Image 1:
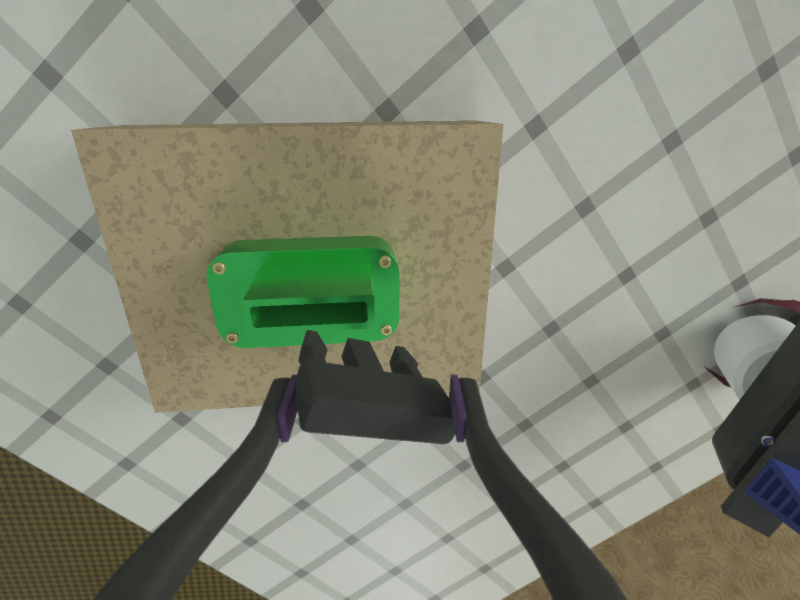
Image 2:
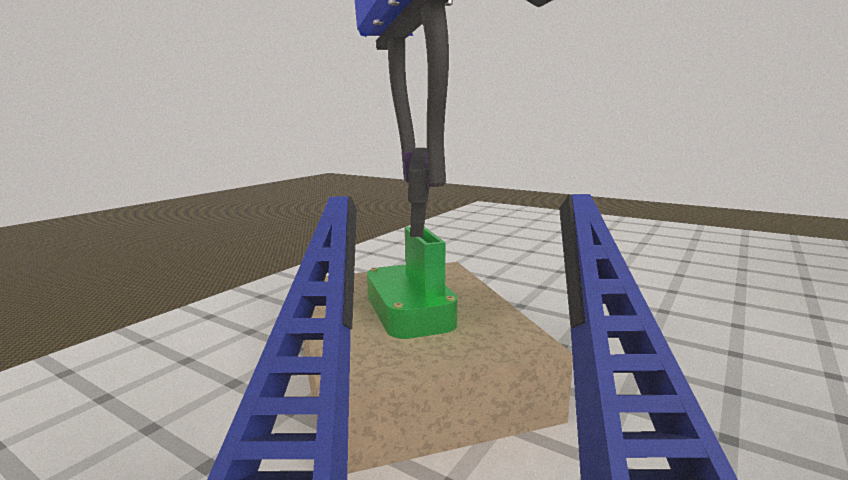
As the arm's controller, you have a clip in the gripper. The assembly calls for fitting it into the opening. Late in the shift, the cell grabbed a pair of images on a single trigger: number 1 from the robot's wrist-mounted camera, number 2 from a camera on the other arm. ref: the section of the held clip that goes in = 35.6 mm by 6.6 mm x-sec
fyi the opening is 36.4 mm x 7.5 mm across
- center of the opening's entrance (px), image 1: [309, 314]
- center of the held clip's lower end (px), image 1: [355, 348]
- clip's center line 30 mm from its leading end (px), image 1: [380, 408]
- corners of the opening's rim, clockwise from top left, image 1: [249, 306], [367, 301], [368, 322], [252, 328]
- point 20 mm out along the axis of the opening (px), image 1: [303, 346]
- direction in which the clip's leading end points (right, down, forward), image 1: [-0.28, -0.41, 0.87]
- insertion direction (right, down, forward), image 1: [-0.09, -0.42, 0.90]
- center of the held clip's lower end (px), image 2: [418, 224]
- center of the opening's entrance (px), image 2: [423, 234]
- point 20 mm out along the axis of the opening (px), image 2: [423, 199]
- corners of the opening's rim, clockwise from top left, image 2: [408, 227], [420, 226], [440, 241], [427, 243]
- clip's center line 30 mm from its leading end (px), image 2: [420, 169]
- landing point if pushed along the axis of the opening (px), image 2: [418, 241]
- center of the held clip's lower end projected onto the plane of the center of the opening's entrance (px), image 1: [354, 333]
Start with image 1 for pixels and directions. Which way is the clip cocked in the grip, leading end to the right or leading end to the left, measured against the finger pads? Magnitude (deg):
left, 16.3°
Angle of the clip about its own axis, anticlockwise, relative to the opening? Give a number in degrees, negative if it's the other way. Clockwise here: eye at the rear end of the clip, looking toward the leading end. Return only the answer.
-20.4
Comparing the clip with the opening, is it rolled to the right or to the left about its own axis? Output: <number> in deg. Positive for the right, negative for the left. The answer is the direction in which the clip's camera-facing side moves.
20.4
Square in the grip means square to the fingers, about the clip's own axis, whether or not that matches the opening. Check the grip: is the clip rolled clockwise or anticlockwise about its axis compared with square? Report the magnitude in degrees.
clockwise, 20.0°
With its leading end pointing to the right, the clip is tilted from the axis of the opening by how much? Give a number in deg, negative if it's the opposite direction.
-11.1
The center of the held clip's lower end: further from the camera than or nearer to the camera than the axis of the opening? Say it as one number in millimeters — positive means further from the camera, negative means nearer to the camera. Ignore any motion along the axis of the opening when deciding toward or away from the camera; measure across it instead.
5
